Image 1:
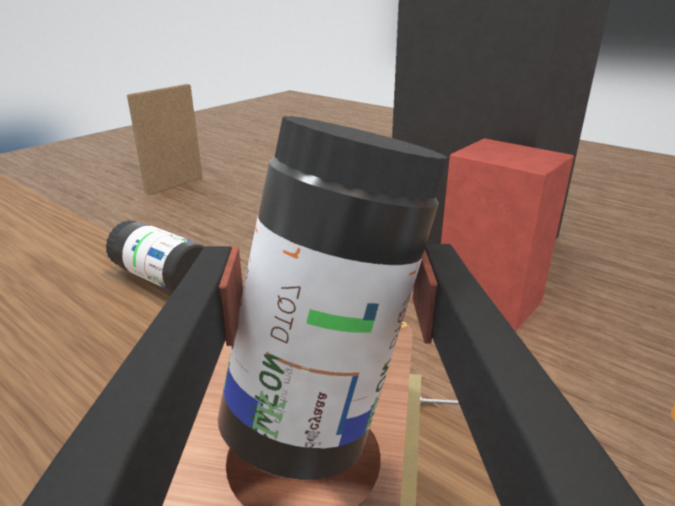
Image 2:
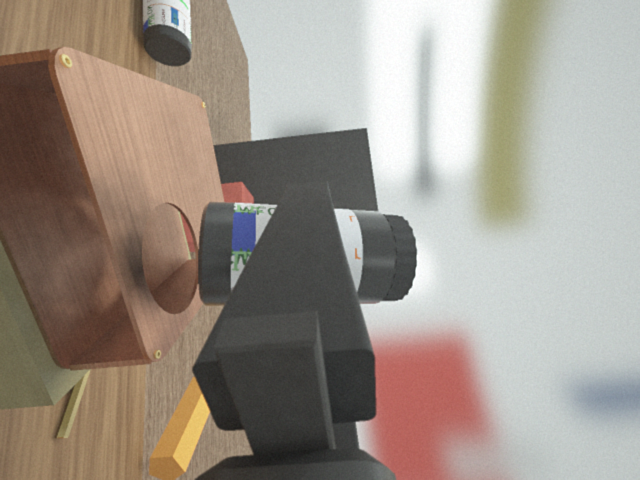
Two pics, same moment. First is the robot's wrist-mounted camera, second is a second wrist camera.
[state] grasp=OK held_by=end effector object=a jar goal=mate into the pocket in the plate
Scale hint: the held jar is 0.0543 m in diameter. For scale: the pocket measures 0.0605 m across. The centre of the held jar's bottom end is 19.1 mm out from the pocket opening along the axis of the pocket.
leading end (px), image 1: (290, 430)
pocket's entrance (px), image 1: (303, 455)
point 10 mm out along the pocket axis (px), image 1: (302, 437)
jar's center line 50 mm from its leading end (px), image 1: (321, 308)
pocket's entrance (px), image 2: (175, 257)
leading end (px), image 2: (205, 253)
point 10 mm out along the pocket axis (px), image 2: (193, 256)
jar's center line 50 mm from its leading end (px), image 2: (299, 255)
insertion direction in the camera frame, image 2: [-0.99, 0.10, 0.04]
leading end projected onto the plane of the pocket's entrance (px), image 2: (169, 256)
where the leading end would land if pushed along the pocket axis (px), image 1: (293, 466)
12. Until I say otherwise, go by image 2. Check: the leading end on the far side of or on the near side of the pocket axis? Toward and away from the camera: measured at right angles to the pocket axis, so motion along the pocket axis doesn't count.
near side
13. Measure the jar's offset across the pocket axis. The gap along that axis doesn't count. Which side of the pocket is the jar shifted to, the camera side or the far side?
The camera side, 6.3 mm.
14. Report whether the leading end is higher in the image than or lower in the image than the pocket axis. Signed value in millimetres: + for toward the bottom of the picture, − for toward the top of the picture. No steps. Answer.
-1.0
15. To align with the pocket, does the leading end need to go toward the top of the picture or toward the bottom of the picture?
down
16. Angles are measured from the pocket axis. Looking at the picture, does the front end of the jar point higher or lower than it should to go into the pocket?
higher
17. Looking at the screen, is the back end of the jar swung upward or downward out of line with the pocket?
downward
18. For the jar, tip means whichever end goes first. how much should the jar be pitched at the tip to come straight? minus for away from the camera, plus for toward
-16°
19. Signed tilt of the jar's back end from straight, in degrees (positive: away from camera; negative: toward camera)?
+16°
